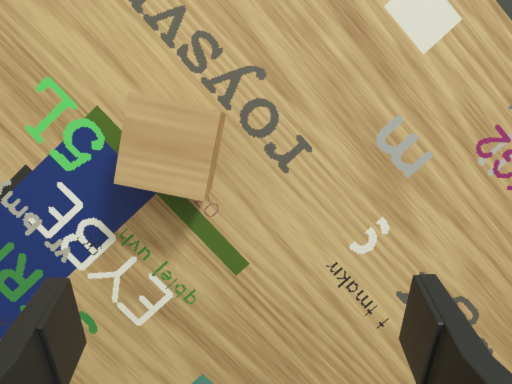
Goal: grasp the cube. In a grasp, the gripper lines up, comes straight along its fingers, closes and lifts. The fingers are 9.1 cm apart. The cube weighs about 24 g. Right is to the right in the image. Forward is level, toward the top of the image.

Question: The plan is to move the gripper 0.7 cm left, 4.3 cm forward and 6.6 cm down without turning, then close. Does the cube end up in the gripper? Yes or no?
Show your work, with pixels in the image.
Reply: Open fingertips: [119, 143] and [338, 142]
Their height above the table: 1.5 cm
Way in: clear.
The fingers overlap it by 2.5 cm from their tips.
Width at the pads: 3.4 cm
Once gripped, the pads press on it head-on.
Weight: about 24 g
Center of mass: [174, 145]
The pads can hold that.
Answer: Yes

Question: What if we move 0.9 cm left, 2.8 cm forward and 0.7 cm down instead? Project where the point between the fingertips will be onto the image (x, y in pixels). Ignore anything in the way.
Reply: [210, 207]

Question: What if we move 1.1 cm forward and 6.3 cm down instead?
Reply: [245, 222]

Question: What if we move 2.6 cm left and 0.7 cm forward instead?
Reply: [148, 284]

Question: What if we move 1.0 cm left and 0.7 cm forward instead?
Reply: [208, 285]

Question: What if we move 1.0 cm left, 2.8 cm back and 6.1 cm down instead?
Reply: [221, 311]

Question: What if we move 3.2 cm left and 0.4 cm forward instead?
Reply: [127, 294]
